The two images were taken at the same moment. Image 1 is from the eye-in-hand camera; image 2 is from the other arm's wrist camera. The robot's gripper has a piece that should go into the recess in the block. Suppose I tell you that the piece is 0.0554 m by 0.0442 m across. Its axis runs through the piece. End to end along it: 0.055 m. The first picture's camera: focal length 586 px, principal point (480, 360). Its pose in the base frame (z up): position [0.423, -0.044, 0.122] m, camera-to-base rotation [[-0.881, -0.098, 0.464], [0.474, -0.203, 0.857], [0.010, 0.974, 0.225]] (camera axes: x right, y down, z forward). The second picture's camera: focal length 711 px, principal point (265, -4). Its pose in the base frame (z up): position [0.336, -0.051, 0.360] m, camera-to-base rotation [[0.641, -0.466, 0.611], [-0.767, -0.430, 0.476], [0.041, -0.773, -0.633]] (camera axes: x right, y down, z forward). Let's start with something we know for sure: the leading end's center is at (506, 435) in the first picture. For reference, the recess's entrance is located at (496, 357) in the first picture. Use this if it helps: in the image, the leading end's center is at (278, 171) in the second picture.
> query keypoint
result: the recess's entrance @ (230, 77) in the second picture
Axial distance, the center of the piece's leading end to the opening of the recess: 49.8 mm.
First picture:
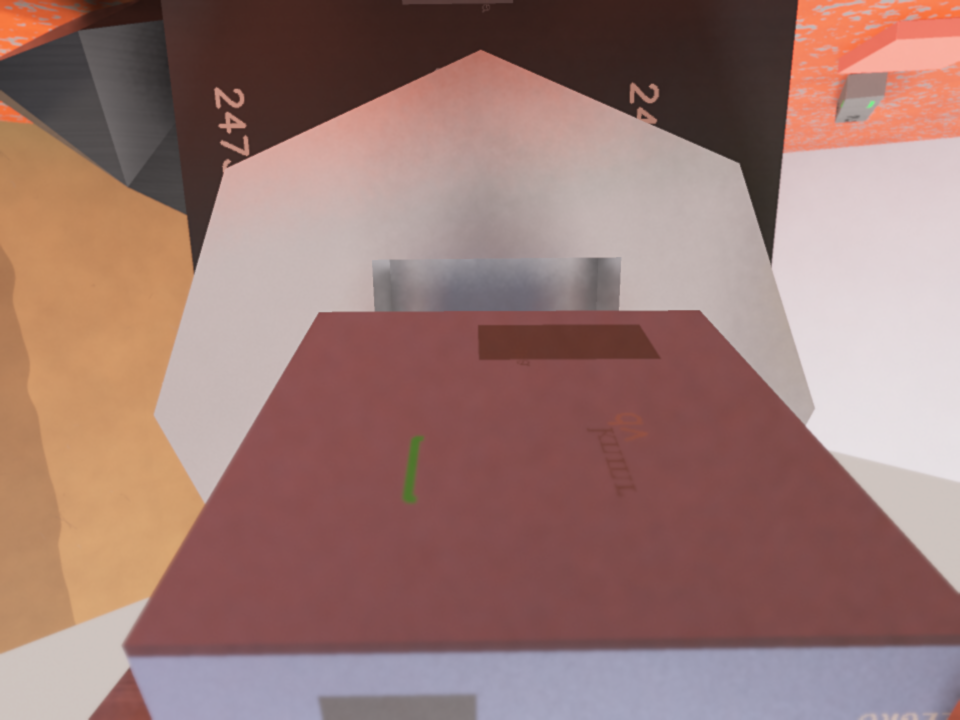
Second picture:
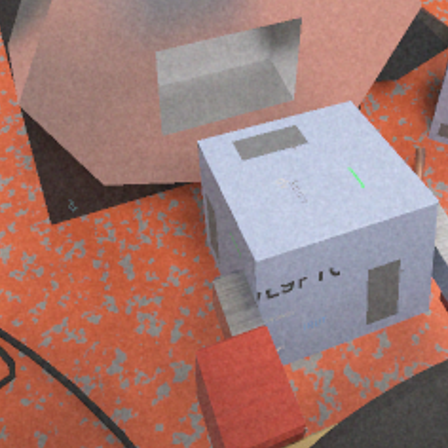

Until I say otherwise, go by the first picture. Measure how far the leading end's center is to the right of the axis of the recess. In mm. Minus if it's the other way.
0.2
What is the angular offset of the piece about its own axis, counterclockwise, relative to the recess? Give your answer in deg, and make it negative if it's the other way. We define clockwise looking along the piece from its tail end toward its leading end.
-1
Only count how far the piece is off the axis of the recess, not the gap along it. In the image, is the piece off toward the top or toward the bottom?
Bottom
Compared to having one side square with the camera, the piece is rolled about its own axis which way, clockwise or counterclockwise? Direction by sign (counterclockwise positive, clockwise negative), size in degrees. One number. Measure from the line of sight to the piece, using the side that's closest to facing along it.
-6
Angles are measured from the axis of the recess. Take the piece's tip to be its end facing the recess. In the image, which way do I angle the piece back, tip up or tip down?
Tip down
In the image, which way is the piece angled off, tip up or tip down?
Tip up
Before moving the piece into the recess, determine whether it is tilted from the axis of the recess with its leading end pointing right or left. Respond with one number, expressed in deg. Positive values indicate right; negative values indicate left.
-1
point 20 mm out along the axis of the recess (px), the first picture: (499, 377)
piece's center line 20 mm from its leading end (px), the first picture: (515, 521)
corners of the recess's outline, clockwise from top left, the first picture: (371, 259), (621, 257), (613, 447), (381, 449)
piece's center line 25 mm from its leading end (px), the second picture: (307, 218)
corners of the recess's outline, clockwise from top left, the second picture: (155, 51), (302, 17), (294, 100), (162, 136)
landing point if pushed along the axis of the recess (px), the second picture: (230, 74)
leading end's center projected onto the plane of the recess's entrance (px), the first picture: (497, 364)
